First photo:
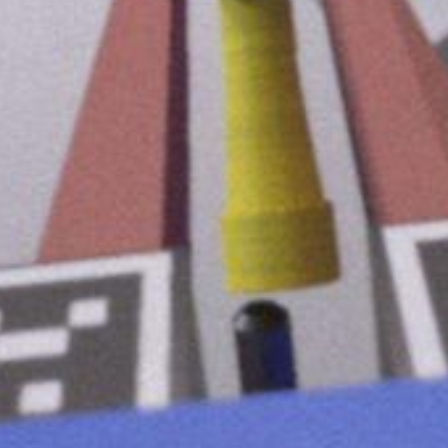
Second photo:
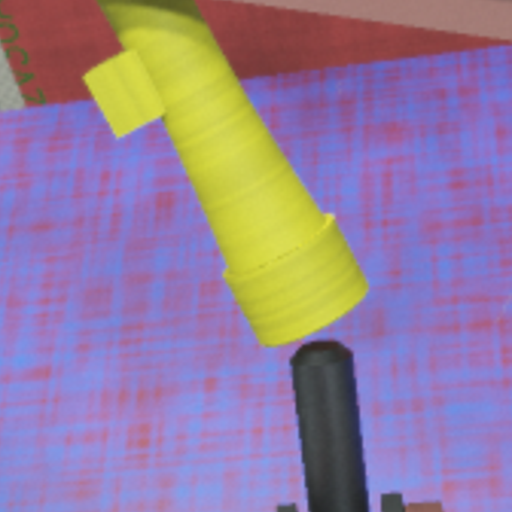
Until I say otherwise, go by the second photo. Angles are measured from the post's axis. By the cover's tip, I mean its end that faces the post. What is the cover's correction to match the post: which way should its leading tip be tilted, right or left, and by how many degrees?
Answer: Left, 21 degrees
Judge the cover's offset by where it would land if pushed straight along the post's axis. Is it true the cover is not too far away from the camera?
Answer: No
